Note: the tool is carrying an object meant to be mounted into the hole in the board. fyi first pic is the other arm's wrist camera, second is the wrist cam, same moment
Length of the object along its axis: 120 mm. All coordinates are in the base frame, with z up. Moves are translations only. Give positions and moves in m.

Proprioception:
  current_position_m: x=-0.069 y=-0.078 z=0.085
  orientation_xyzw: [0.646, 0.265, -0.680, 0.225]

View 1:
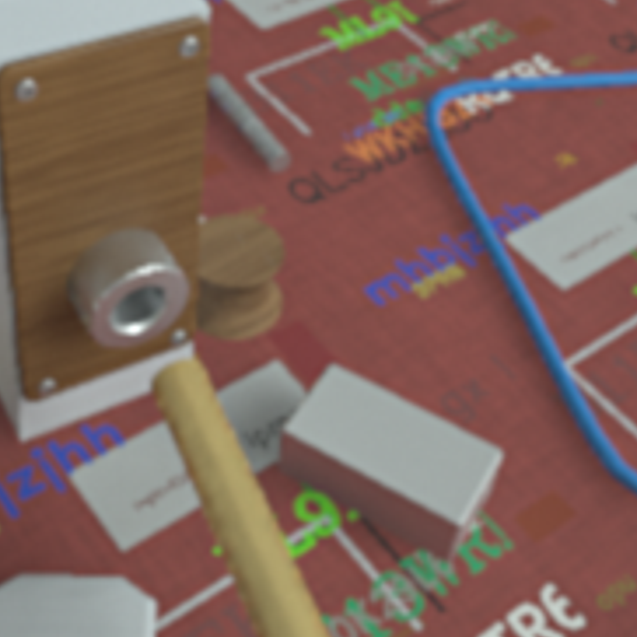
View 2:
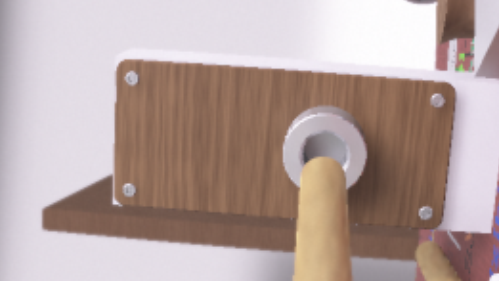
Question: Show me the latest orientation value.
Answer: [0.646, 0.265, -0.680, 0.225]
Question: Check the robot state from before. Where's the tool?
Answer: x=-0.069 y=-0.078 z=0.085
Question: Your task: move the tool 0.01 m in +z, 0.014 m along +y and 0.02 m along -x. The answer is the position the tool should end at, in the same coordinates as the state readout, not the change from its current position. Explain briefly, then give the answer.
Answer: Now at x=-0.069 y=-0.078 z=0.085
Move by x=-0.020 y=0.014 z=0.010
x: -0.069 - 0.020 = -0.089
y: -0.078 + 0.014 = -0.064
z: 0.085 + 0.010 = 0.095
Answer: x=-0.089 y=-0.064 z=0.095
